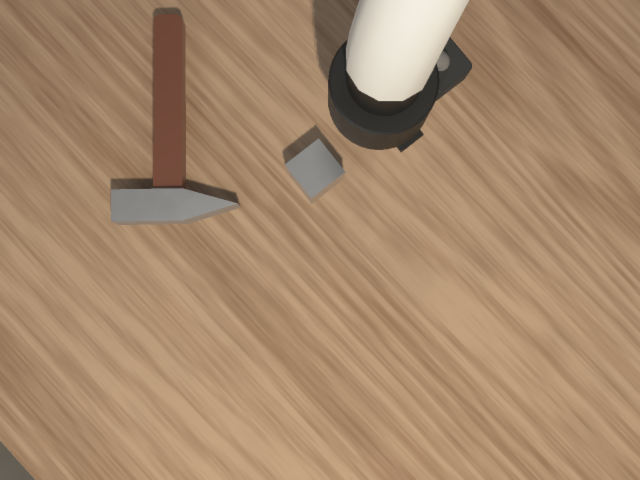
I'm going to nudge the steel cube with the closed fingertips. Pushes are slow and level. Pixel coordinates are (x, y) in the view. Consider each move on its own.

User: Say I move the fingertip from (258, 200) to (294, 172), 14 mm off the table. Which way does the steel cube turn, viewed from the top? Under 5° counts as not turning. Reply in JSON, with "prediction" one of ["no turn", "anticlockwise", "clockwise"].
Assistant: {"prediction": "clockwise"}

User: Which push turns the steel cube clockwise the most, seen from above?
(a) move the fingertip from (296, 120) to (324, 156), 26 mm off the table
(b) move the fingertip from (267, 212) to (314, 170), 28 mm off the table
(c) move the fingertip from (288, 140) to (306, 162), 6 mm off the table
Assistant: (a)

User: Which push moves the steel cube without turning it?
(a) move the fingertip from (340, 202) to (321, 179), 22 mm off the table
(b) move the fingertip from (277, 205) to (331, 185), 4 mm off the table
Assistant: (a)

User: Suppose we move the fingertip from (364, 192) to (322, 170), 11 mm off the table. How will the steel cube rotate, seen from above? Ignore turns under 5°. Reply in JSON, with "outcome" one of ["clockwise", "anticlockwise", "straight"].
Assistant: {"outcome": "anticlockwise"}

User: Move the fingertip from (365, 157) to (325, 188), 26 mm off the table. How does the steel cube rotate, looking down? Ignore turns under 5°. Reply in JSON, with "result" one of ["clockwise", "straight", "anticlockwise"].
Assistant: {"result": "clockwise"}

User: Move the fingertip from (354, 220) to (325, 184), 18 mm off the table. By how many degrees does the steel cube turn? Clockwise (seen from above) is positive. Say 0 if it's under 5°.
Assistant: 0

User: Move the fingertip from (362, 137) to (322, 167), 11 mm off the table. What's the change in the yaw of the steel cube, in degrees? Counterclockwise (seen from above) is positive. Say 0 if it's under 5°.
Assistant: 0

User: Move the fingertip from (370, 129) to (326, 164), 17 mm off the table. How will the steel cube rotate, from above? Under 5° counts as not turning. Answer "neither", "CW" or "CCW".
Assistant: neither

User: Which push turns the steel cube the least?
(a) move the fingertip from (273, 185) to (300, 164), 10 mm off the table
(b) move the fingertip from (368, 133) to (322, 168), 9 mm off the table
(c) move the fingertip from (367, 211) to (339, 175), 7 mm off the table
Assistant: (b)
